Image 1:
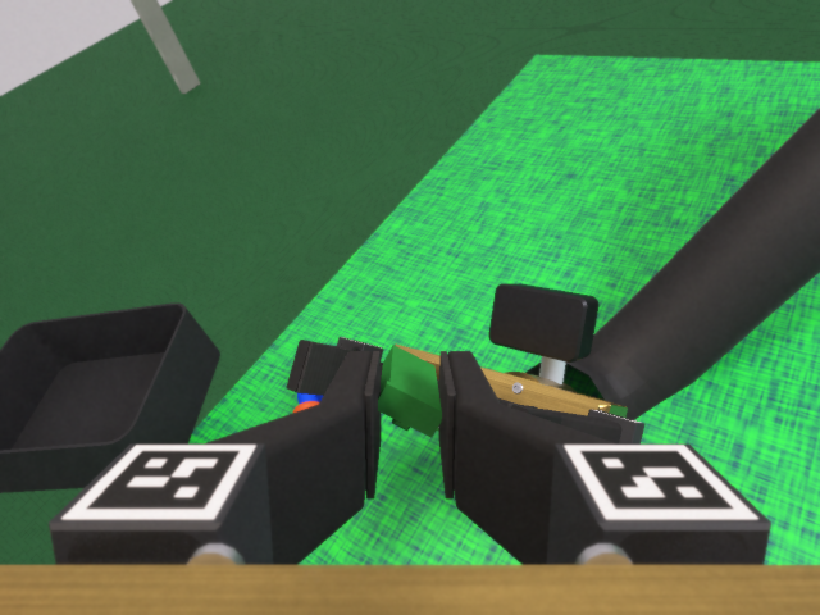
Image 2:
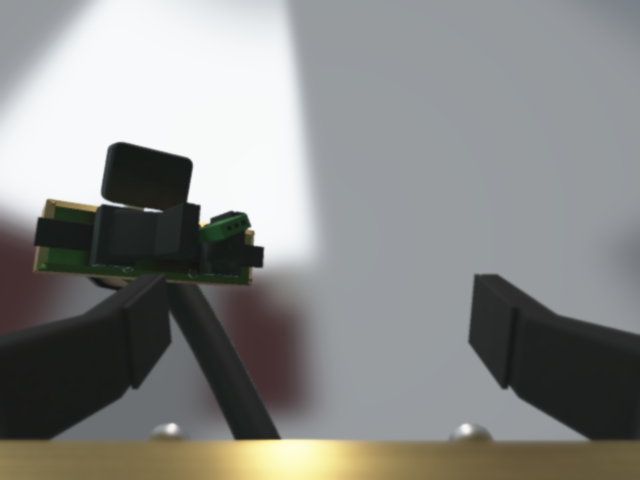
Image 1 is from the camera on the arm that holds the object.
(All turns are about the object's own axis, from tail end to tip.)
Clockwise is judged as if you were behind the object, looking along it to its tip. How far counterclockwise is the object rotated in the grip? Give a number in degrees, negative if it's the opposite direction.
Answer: -28.2
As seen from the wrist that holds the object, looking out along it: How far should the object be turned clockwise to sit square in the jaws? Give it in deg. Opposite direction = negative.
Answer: -28.2
